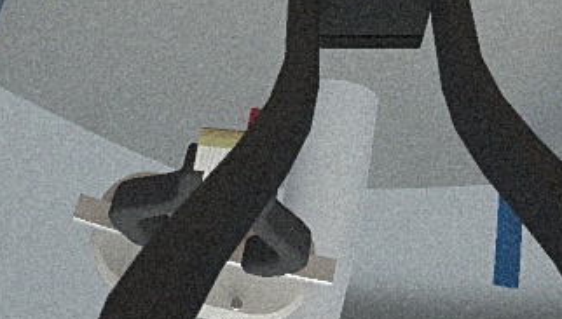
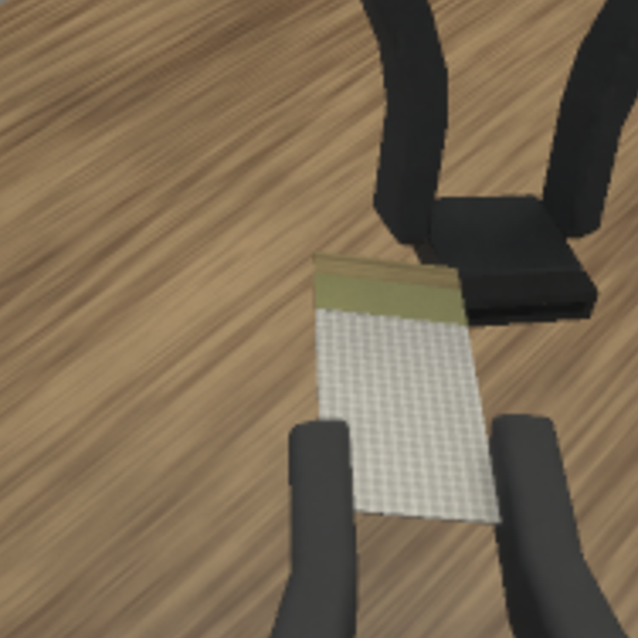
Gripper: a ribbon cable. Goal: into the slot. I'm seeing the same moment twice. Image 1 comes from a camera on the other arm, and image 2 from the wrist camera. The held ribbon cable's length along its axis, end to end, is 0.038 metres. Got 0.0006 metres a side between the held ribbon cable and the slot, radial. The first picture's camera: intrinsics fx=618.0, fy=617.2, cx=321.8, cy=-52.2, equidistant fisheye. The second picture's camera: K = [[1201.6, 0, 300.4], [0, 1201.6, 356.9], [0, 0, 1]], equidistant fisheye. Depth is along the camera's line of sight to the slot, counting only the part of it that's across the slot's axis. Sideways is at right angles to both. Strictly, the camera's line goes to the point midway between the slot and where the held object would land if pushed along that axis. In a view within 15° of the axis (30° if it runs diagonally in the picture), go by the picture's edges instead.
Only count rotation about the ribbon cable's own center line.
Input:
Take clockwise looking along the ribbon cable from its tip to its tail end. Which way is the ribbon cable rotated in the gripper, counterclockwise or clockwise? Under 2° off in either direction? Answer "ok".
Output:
counterclockwise

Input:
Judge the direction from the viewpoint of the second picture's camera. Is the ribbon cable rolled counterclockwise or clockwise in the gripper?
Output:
clockwise
